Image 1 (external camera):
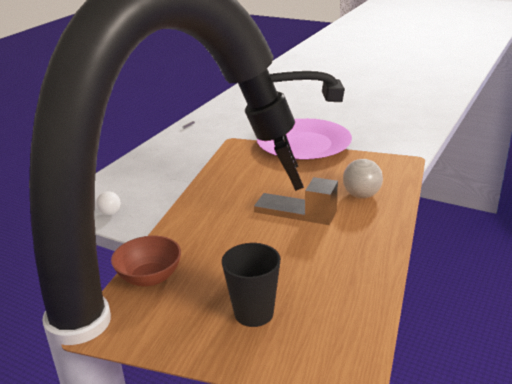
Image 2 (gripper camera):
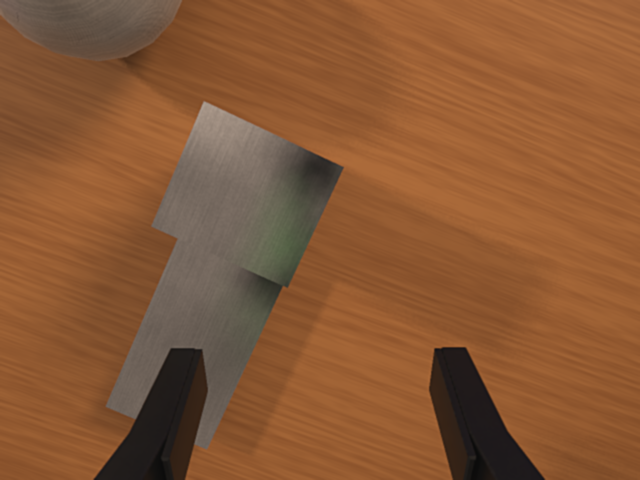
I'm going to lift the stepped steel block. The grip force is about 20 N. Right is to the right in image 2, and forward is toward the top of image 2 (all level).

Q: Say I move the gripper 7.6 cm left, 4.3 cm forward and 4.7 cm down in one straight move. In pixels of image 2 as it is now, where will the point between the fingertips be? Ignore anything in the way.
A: (104, 200)

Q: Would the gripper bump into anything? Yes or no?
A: Yes
